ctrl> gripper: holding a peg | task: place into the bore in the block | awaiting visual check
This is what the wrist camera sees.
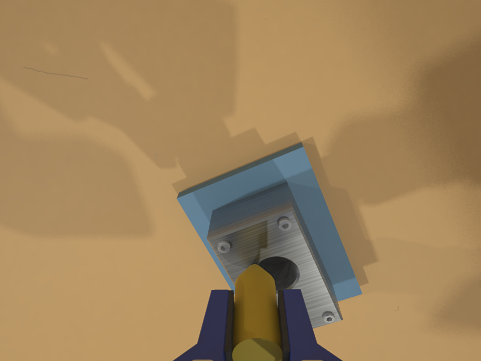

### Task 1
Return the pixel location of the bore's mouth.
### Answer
[275, 275]
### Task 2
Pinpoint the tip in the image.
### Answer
[254, 269]
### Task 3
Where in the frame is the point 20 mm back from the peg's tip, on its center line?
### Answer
[255, 304]
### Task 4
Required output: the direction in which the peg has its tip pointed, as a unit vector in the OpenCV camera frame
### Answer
[0.01, -0.42, 0.91]
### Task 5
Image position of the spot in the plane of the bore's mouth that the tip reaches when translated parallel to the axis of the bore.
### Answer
[254, 267]
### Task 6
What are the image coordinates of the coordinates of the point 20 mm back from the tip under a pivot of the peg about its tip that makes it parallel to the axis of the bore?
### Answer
[255, 304]
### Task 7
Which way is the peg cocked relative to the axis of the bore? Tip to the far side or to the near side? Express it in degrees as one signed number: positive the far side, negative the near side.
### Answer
0
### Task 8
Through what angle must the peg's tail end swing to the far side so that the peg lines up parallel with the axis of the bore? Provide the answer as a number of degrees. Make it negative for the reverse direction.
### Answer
0
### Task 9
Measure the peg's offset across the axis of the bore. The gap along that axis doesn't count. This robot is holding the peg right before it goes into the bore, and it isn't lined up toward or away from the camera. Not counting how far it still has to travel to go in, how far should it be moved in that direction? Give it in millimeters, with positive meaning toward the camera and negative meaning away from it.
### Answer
-5.1 mm
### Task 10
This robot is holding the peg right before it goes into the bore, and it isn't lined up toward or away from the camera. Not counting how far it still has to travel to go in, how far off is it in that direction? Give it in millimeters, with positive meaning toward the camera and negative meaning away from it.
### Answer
+5.1 mm
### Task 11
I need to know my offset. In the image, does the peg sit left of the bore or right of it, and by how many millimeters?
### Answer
Left of it, 9.1 mm
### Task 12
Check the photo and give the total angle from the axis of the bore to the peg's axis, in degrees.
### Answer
1
